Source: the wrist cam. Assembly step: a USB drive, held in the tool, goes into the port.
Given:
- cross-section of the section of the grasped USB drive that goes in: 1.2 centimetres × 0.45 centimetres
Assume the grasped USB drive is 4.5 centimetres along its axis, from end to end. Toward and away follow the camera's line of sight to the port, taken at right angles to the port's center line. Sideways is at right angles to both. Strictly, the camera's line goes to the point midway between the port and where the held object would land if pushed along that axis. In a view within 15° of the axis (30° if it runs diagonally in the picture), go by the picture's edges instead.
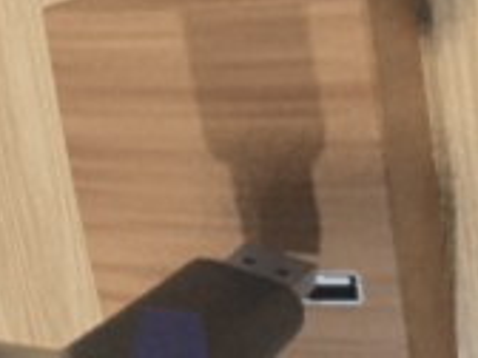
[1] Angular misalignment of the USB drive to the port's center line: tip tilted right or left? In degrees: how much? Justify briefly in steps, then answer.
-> Tip at (280, 264)
20 mm back along its center line: (215, 321)
If it were straight, that would be at (232, 329)
The difference has a component of 18.3 px left
At about 7.55 px/mm, that's 18.3 / 7.55 = 2.4 mm
Its rear end leans asin(2.4 / 20) = 7° that way, so its tip points right
Answer: right, 7°
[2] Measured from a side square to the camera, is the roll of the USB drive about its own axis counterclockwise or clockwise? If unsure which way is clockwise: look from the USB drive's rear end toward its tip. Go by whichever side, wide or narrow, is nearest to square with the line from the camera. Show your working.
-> Across its tip, its midline runs from (245, 252) to (317, 275)
Square to the camera, that would run from (252, 237) to (309, 290)
So it's rolled about 32° counterclockwise
Answer: counterclockwise
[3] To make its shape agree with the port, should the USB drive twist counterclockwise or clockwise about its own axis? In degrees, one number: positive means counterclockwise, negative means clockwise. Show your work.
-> Across its tip, its midline runs from (245, 252) to (317, 275)
Matched to the port, that would run from (245, 260) to (317, 266)
So it's rolled about 15° clockwise
Answer: +15
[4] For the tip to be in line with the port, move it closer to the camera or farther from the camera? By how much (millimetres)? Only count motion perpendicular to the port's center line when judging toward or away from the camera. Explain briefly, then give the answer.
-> Tip at (280, 264), port at (317, 287)
Gap along the axis ≈ 2.2 mm
Pushed straight in, it lands at (285, 257)
Its miss has a component of 9.2 px closer to the camera
Scale that way ≈ 5.2 px/mm
Offset = 9.2 / 5.2 = 1.8 mm
Answer: farther, 1.8 mm
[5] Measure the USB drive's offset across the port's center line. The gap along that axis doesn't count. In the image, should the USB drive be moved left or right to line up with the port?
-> Right
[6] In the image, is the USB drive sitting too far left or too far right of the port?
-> Left
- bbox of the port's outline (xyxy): [276, 272, 360, 301]
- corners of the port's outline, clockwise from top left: (276, 272), (355, 273), (360, 301), (280, 299)
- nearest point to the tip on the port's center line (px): (313, 293)
